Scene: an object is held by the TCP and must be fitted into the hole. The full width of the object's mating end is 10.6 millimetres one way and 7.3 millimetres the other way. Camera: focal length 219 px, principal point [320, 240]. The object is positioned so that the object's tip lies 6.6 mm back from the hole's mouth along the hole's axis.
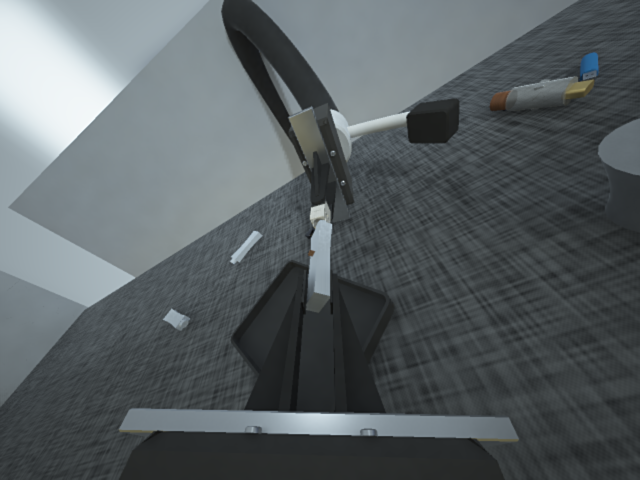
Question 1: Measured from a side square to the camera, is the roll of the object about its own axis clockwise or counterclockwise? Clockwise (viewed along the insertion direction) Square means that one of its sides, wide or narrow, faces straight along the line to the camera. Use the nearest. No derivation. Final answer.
Clockwise
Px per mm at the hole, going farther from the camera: 1.0
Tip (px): [321, 225]
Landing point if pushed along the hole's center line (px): [322, 219]
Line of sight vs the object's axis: 40 degrees
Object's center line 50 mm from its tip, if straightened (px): [318, 281]
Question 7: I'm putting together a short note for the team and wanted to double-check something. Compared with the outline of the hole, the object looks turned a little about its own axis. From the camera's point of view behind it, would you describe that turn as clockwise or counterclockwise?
Clockwise
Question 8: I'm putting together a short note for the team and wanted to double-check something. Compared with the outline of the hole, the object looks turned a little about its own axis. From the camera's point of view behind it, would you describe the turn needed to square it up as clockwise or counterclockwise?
Counterclockwise
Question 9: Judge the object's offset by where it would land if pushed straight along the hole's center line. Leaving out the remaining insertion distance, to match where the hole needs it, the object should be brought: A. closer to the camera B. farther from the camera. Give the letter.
B
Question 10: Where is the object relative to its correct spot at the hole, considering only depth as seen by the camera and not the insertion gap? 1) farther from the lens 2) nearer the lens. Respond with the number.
2
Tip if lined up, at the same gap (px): [319, 230]
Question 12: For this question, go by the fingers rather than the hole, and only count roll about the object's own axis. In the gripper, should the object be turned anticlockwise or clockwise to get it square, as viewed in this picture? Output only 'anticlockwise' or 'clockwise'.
anticlockwise
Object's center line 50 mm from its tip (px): [318, 281]
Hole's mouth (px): [320, 224]
